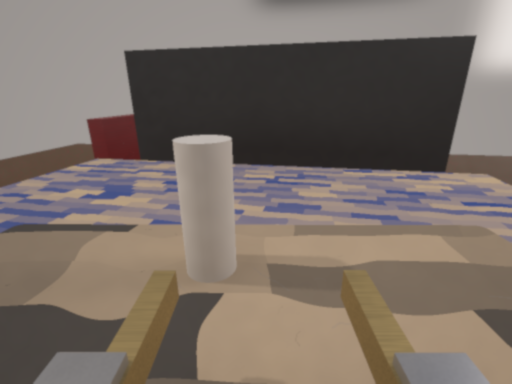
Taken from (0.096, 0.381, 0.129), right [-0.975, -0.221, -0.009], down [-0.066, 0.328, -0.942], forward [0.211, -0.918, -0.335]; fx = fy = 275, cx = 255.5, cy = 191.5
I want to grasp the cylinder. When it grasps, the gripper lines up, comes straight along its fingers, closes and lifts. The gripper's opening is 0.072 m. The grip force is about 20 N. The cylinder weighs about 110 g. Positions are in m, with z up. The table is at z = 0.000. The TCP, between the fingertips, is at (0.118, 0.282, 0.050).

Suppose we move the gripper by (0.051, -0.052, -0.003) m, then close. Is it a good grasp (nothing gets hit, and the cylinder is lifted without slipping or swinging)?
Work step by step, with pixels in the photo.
Open fingertips: (146, 225) and (255, 224)
Their height above the table: 0.048 m
Way in: clear.
Between the pads: nothing. They close 0.002 m short of it.
Answer: No

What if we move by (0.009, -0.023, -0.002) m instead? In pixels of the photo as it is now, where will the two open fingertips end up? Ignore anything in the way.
(183, 256) and (319, 255)

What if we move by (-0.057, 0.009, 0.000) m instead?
(306, 319) and (504, 319)

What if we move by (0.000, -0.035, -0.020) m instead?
(210, 273) and (334, 272)

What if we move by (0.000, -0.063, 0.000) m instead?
(224, 221) and (335, 221)
